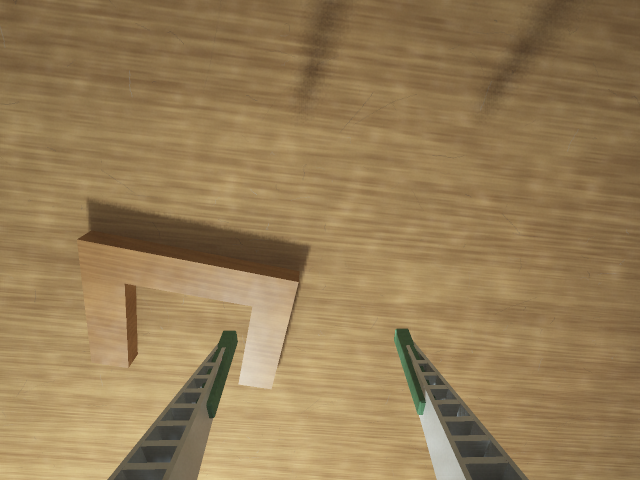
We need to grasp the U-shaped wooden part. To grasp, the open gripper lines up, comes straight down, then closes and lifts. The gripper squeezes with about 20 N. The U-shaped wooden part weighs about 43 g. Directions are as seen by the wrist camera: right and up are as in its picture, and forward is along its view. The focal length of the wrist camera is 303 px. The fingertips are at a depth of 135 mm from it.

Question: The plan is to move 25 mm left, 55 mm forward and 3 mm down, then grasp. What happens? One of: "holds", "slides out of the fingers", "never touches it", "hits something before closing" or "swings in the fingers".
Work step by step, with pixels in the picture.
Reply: Open fingertips: (220, 313) and (332, 312)
Their height above the table: 7 mm
Way in: clear.
The fingers overlap it by 4 mm from their tips.
Width at the pads: 24 mm
Once gripped, the pads press on it about 10° from head-on.
Weight: about 43 g
Center of mass: (192, 306), 50 mm horizontally from the middle of where it's gripped
The pads can hold that.
Answer: holds

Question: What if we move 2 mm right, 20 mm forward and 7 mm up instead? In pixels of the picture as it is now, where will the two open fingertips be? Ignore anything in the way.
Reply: (252, 309) and (389, 307)

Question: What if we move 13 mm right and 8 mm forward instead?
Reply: (270, 330) and (417, 328)
